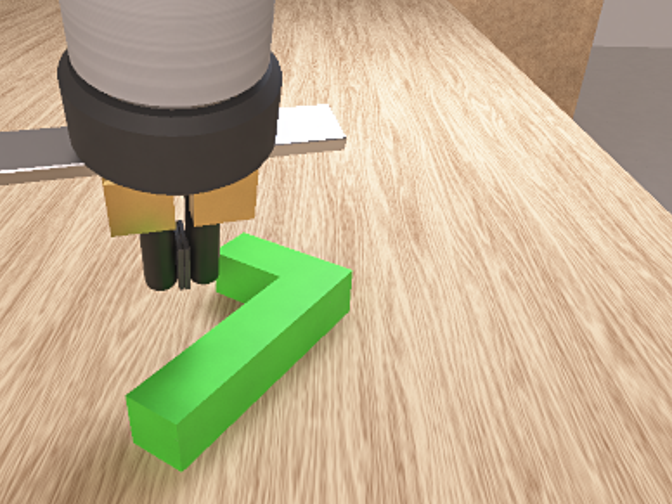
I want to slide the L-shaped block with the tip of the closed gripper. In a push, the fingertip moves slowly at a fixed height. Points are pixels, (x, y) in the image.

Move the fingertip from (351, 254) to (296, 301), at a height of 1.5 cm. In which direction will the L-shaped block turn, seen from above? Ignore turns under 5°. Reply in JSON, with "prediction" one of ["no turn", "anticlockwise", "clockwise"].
{"prediction": "no turn"}
